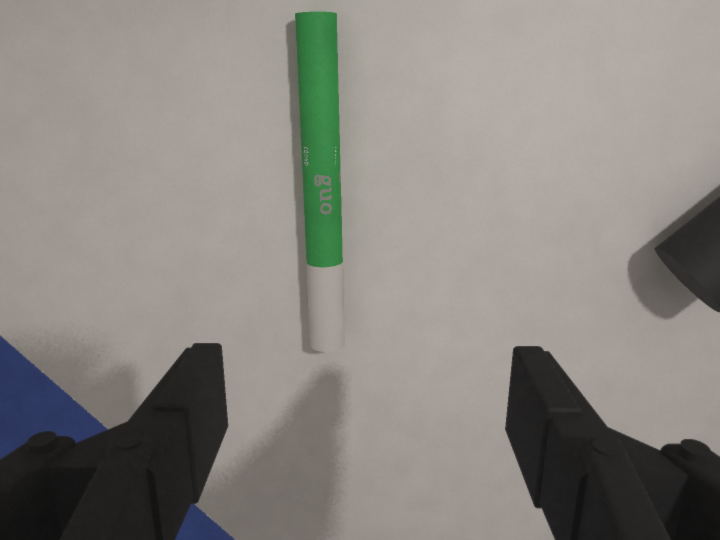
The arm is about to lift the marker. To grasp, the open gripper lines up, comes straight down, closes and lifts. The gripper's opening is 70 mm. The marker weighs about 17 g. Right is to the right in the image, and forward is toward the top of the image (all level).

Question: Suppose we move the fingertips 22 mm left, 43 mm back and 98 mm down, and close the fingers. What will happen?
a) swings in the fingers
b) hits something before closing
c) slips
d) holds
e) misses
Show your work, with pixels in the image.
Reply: Open fingertips: [236, 357] and [398, 358]
Their height above the table: 25 mm
Way in: clear.
Between the pads: nothing. They close 9 mm short of it.
Answer: e
